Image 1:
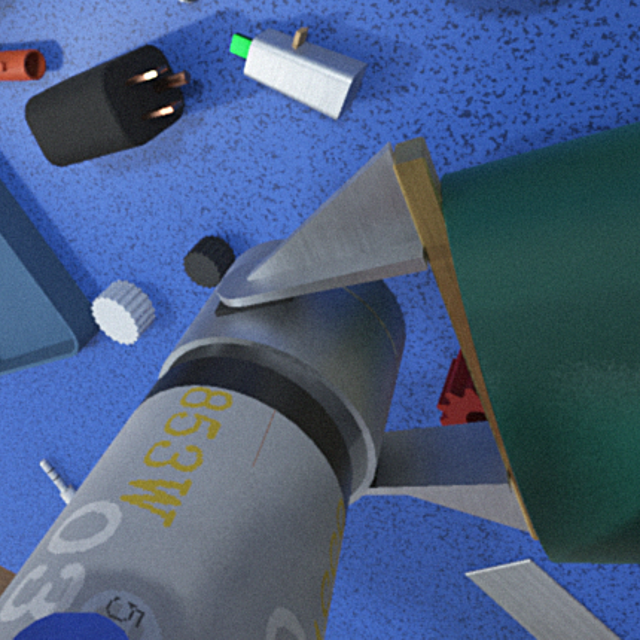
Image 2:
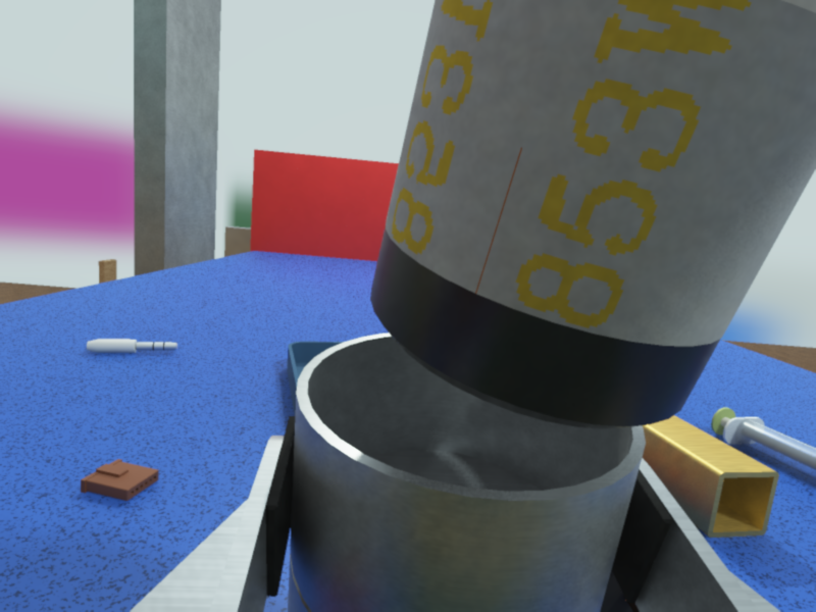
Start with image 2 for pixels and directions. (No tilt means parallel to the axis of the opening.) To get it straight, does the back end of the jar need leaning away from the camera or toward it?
Away from the camera
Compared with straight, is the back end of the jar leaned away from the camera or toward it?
Toward the camera
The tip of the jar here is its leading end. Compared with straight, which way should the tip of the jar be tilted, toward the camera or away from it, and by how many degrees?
Toward the camera, 5°
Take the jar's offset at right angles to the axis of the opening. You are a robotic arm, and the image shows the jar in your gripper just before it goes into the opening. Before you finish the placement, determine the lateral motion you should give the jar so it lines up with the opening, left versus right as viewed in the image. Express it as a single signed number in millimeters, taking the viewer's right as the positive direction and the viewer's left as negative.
-7 mm
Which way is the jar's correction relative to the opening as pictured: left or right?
Left
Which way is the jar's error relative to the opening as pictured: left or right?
Right
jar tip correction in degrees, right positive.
9
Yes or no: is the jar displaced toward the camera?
Yes
